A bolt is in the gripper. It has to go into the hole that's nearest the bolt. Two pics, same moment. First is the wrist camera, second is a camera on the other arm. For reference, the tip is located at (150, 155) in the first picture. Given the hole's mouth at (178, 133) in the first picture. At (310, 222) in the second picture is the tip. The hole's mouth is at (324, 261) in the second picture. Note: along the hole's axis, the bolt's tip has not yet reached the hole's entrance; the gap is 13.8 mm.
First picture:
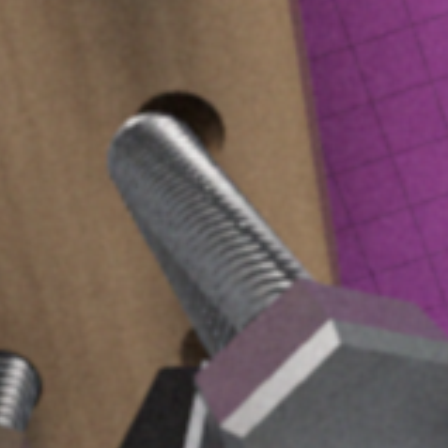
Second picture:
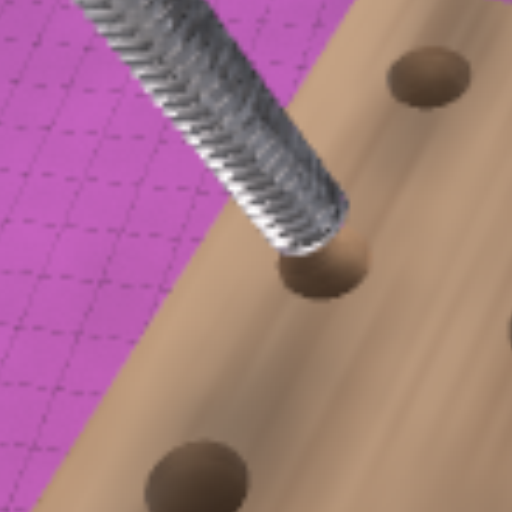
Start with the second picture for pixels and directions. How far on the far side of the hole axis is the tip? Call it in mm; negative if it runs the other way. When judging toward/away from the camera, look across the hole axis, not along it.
-4
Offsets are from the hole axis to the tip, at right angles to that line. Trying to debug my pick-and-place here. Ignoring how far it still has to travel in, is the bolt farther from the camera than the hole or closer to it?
Closer
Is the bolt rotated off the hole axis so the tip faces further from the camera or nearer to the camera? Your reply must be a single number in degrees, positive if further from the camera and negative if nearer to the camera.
-8
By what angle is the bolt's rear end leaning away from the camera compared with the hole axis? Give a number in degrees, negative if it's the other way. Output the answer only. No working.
+8
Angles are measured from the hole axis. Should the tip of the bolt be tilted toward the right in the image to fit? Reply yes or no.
no
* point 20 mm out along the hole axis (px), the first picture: (166, 199)
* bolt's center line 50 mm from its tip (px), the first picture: (260, 314)
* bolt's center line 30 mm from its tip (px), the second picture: (187, 60)
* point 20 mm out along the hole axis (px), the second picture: (301, 167)
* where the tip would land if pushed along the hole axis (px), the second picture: (326, 284)
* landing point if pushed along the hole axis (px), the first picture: (160, 112)
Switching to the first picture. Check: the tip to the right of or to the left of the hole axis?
left
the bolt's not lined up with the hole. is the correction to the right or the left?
to the right
